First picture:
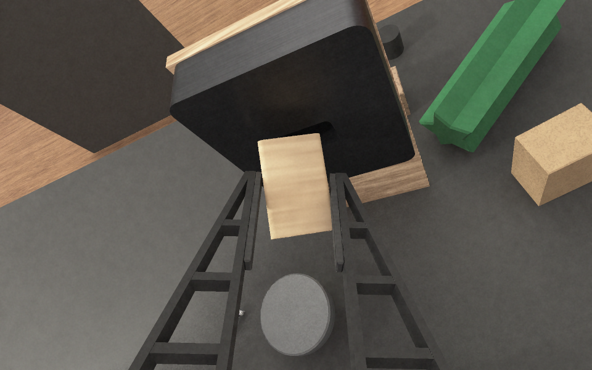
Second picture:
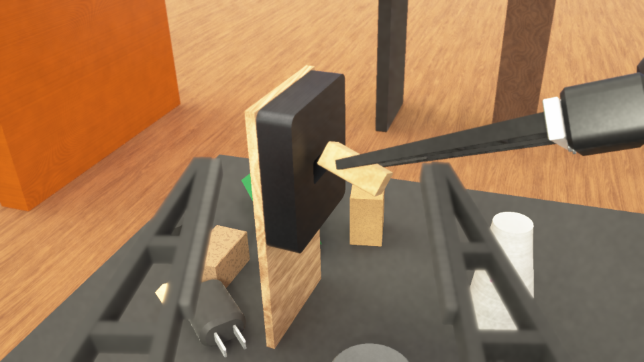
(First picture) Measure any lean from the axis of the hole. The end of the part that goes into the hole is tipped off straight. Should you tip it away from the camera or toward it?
away
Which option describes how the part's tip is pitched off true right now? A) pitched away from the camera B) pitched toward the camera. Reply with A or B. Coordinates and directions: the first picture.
B
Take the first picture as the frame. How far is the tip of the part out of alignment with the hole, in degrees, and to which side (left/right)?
4 degrees, left
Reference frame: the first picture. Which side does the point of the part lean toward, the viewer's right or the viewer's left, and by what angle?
The viewer's left, 4°
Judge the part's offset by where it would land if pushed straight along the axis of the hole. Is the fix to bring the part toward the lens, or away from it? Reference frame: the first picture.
Away from the lens, 8 mm.
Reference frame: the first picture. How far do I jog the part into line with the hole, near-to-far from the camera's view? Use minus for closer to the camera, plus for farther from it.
+8 mm
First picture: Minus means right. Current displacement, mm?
8 mm
